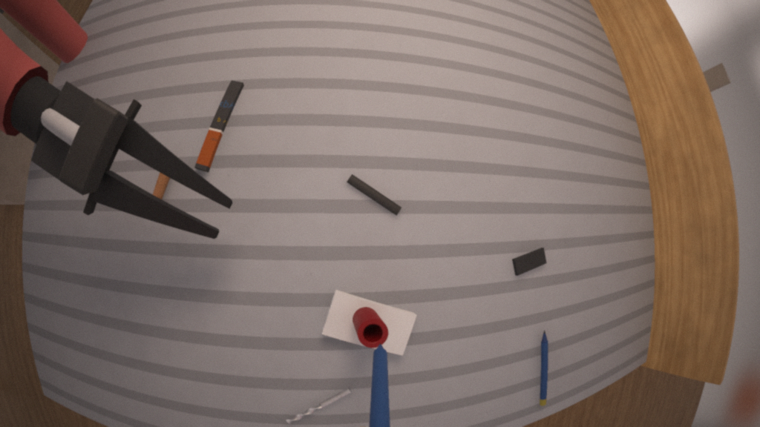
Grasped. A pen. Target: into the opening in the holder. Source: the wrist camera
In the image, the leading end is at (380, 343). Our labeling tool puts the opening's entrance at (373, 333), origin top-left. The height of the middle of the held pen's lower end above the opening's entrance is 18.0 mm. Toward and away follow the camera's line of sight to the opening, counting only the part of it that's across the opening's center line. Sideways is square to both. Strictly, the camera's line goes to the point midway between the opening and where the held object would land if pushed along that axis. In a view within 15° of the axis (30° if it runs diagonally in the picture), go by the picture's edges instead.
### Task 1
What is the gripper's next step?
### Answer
Swing the pen's back end 13 degrees to the right and 3 degrees toward the viewer, pivoting on its leading end. Shift the pen 4.0 mm toward the viewer. Then guide it straight in.

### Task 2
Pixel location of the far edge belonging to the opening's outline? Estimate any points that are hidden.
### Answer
(377, 341)

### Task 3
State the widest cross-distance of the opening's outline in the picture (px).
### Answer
20 px

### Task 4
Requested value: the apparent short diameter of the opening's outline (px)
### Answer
18 px

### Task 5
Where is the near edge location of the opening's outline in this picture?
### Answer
(368, 325)

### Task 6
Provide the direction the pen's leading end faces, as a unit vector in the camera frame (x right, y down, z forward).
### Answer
[-0.01, -0.01, 1.00]

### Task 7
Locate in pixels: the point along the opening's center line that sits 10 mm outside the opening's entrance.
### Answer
(375, 337)

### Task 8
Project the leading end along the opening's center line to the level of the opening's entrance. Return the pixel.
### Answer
(376, 337)
